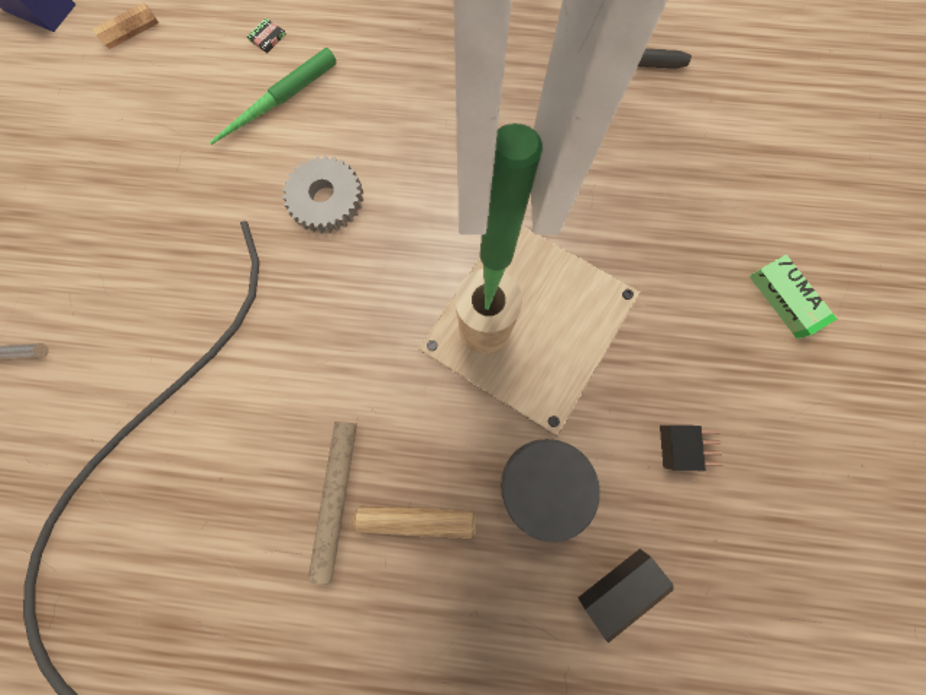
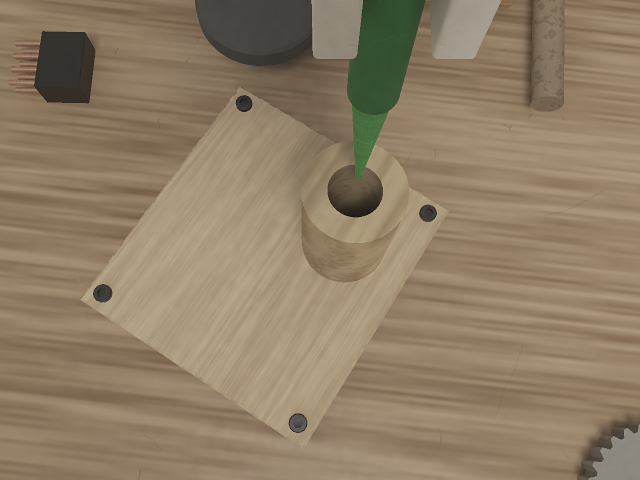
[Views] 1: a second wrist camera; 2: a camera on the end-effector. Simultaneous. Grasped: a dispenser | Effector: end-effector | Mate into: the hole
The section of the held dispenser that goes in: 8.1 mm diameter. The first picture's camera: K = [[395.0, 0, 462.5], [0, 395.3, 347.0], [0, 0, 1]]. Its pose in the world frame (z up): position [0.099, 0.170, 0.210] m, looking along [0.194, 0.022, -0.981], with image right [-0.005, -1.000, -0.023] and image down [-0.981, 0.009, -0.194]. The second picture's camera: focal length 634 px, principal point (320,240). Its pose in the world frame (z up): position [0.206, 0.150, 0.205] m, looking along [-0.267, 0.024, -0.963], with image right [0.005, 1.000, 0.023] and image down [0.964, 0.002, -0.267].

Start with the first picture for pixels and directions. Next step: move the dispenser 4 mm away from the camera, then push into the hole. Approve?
Not yet. Tilt the dispenser's tail end 2.3° toward the camera, pivoting on its lower end. Then make that move, and guide it straight in.
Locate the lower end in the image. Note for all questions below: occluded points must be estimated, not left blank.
(486,307)
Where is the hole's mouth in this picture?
(488,299)
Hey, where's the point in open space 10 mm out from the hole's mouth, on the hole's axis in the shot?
(489,291)
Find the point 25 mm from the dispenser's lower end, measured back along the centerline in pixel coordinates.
(491,284)
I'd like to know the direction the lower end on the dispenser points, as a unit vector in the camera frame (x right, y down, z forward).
[0.00, 0.23, 0.97]
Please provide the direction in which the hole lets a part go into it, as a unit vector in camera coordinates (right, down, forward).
[0.02, 0.19, 0.98]
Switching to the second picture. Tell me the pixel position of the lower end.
(358,175)
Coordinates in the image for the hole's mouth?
(355,190)
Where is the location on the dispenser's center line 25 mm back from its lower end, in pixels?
(365,137)
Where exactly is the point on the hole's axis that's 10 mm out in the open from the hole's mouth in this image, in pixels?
(358,176)
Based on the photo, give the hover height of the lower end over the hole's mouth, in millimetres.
1
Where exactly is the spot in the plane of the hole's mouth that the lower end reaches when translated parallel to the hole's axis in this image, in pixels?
(358,176)
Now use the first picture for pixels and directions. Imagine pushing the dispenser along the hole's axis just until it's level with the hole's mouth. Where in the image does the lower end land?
(486,308)
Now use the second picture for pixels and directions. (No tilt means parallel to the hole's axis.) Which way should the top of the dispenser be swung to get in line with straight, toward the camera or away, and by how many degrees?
Away from the camera, 2.4°
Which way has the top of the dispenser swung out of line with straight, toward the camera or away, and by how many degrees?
Toward the camera, 2.4°
